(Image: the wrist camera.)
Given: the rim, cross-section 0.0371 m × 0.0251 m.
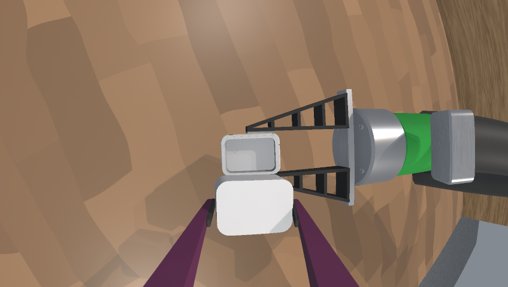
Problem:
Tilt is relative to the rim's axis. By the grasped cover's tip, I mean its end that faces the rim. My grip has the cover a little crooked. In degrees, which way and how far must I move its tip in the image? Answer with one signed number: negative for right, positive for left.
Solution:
-10°
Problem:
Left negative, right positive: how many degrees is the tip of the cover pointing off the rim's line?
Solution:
-10°
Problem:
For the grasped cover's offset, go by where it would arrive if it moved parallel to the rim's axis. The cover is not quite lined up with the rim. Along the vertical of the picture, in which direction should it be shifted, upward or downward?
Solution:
Upward
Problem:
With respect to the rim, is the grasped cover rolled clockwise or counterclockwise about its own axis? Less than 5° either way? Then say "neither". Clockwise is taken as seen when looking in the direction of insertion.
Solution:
neither
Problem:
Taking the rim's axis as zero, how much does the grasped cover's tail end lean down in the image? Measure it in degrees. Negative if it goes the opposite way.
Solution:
0
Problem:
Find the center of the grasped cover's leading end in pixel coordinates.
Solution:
[249, 199]
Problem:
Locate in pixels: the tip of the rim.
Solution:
[250, 155]
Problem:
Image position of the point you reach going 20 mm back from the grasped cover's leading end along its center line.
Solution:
[255, 207]
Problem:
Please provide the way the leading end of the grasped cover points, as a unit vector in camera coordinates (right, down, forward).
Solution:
[-0.18, -0.03, 0.98]
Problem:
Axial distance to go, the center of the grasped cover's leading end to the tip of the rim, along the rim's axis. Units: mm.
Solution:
Unclear from nearly end-on: roughly 0 to 10 mm. A side view would settle it.
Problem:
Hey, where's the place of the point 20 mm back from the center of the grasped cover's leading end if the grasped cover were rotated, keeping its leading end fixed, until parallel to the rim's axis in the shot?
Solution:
[248, 207]
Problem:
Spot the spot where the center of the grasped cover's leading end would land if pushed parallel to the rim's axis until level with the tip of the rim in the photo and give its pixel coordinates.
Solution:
[249, 196]
